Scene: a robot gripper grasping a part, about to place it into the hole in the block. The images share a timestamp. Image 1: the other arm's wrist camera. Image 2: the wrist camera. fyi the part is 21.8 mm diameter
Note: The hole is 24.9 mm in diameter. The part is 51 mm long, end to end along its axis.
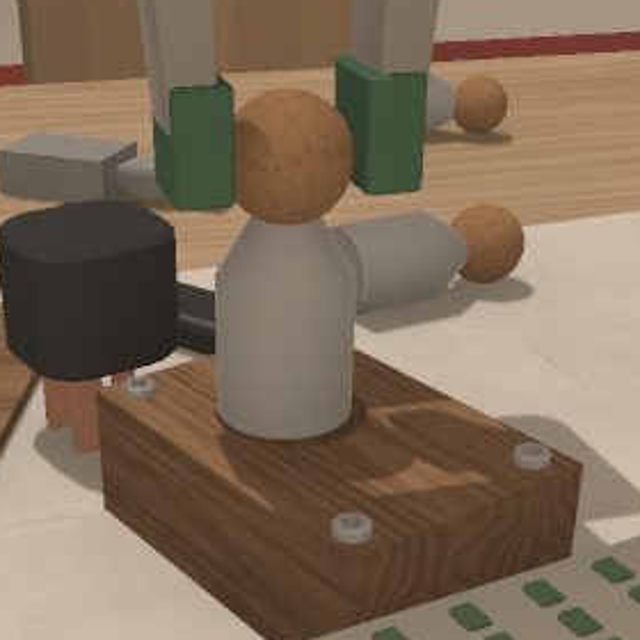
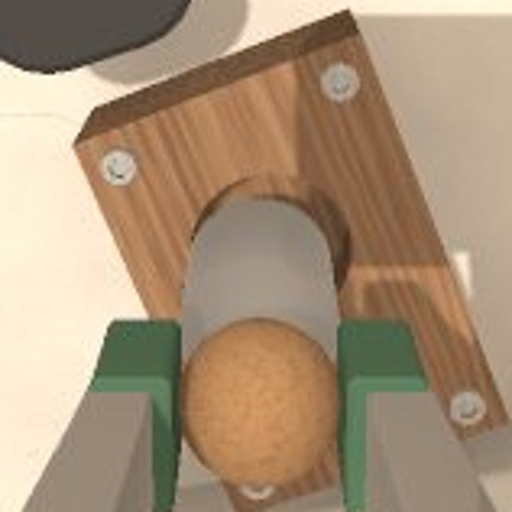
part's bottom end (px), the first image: (283, 408)
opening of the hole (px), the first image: (291, 411)
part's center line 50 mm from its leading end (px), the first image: (288, 97)
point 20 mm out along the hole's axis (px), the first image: (292, 296)
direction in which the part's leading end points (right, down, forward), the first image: [0.00, 0.85, 0.53]
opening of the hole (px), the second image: (271, 251)
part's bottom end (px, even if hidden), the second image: (259, 264)
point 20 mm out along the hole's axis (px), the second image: (272, 303)
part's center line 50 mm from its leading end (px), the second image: (259, 440)
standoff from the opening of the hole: 1.4 mm
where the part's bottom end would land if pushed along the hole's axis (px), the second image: (259, 261)
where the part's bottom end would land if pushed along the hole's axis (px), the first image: (283, 416)

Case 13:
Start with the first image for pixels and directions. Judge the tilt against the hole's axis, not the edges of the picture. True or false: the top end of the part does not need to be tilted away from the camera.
False

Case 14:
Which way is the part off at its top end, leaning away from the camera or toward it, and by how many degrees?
Toward the camera, 2°

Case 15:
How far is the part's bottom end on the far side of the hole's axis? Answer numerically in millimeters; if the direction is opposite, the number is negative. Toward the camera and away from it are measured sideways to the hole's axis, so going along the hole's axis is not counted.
-2.1

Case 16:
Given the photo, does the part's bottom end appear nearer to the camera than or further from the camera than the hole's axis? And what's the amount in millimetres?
nearer, 2.1 mm

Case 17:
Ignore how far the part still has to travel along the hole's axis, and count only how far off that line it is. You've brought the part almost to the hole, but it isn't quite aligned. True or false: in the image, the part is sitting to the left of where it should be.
True

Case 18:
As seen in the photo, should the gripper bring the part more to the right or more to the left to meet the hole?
It should bring it more to the right.
